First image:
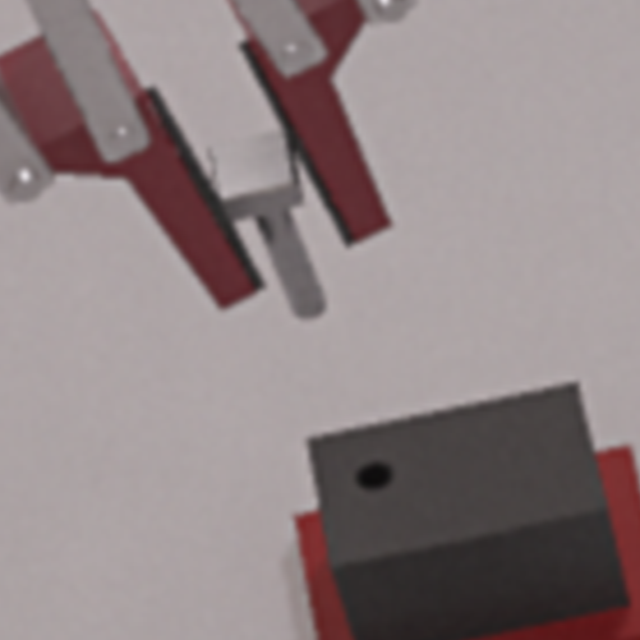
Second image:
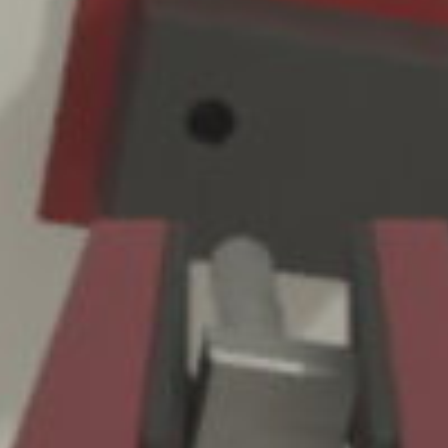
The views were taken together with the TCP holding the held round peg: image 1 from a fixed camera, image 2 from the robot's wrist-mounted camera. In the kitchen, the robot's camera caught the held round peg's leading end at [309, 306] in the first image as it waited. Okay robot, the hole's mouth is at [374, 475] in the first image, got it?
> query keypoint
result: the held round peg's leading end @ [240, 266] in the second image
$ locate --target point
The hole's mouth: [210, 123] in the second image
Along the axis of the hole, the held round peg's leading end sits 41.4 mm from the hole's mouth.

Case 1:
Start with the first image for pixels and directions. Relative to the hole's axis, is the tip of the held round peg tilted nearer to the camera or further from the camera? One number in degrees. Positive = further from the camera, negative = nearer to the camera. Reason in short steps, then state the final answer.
If it were straight, the held round peg would be seen about 46° from end-on
It's seen about 44° from end-on
Its rear end leans 46 - 44 = 2° nearer to the camera, so its tip points further from the camera
Answer: +2
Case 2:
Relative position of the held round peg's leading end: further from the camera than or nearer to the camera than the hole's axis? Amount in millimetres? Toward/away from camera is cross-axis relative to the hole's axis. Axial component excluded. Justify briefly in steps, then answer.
The first image: tip at [309, 306], hole at [374, 475]
The second image: tip at [240, 266], hole at [210, 123]
Let g be the gap along the axis, d the offset away from the first image's camera, and s the offset to the right in the first image
s ≈ -2.1 mm
In the first image it looks 27.3 mm out along the axis: 0.69 g + 0.73 d = 27.3
In the second image it looks 13.4 mm out along the axis: 0.31 g - 0.83 d + 0.46 s = 13.4
Solving: g = 41.5 mm, d = -1.8 mm
Answer: 1.8 mm nearer
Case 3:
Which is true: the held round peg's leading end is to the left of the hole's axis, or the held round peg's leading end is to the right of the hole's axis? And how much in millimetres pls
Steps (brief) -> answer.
Tip at [309, 306], hole at [374, 475]
Gap along the axis ≈ 41.4 mm
Pushed straight in, it lands at [363, 485]
Its miss has a component of 12.8 px to the left
Scale that way ≈ 6.25 px/mm
Offset = 12.8 / 6.25 = 2.0 mm
Answer: 2.0 mm left
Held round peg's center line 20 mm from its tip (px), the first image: [273, 216]
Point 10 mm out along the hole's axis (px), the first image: [361, 434]
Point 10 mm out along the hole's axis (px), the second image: [221, 149]
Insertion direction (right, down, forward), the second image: [-0.16, -0.21, 0.96]
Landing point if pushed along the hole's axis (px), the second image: [191, 134]
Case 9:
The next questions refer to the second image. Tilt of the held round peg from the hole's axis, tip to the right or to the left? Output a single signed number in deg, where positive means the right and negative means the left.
+4
